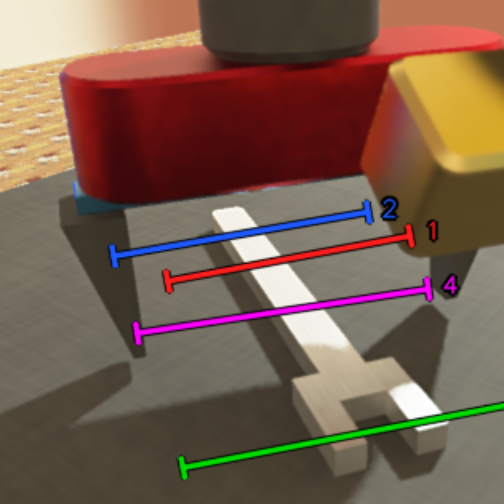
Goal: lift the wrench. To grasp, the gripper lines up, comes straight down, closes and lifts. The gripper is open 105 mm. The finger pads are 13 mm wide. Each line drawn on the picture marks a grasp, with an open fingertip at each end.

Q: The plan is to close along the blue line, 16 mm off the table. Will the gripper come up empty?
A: Yes
